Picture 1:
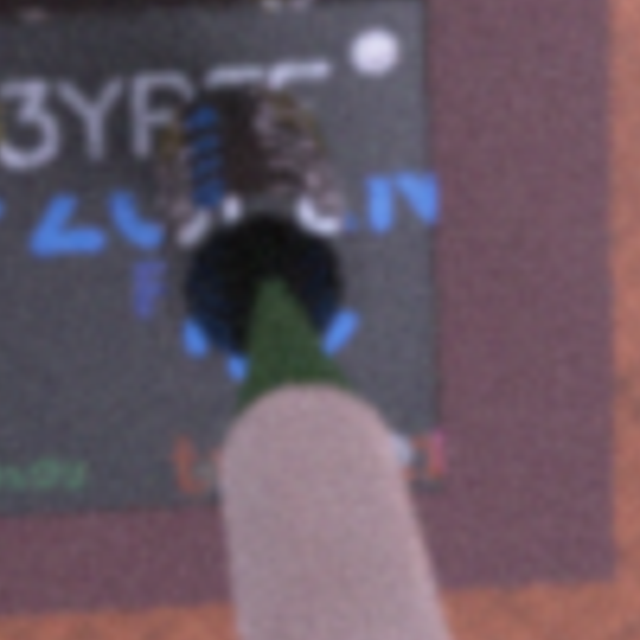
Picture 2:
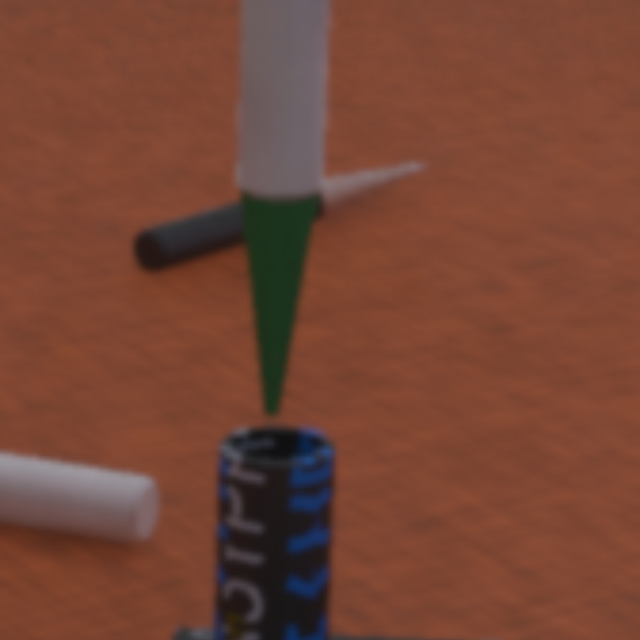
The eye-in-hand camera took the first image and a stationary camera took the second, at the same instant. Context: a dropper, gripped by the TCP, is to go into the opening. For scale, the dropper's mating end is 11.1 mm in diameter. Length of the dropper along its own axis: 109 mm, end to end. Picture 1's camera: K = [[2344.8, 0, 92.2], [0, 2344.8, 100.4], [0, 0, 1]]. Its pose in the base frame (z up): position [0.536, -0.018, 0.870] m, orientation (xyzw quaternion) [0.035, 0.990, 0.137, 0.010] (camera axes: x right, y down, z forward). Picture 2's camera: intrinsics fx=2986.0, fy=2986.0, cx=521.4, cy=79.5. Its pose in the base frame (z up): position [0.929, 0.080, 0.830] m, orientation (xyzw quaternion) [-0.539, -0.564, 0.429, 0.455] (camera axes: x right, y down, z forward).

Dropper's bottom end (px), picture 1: (272, 294)
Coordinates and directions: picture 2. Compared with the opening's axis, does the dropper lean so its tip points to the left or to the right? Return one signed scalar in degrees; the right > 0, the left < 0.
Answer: 0.0
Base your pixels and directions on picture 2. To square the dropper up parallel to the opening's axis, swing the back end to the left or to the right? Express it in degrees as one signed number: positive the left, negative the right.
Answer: 0.0
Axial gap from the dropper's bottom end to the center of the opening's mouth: 4.2 mm
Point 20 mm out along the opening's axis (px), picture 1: (279, 380)
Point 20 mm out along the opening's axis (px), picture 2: (282, 308)
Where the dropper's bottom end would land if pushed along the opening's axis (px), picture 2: (270, 442)
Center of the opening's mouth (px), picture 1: (263, 288)
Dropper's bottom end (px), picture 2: (271, 414)
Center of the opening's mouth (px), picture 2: (277, 443)
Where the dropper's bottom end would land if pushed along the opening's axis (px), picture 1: (269, 276)
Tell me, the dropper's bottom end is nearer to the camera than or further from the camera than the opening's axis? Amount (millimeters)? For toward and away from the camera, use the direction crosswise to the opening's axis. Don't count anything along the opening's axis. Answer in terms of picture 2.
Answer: Further, 0.6 mm
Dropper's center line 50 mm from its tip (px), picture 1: (330, 580)
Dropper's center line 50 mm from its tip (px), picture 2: (283, 68)
